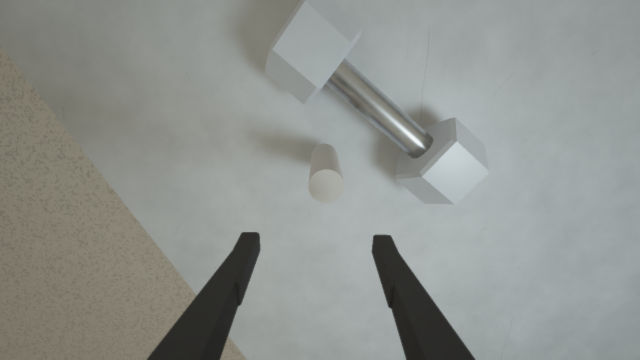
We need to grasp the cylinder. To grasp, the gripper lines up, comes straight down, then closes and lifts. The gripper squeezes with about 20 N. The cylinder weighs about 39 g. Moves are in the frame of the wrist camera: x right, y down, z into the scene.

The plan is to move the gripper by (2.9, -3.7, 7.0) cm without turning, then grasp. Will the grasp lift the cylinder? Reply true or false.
false
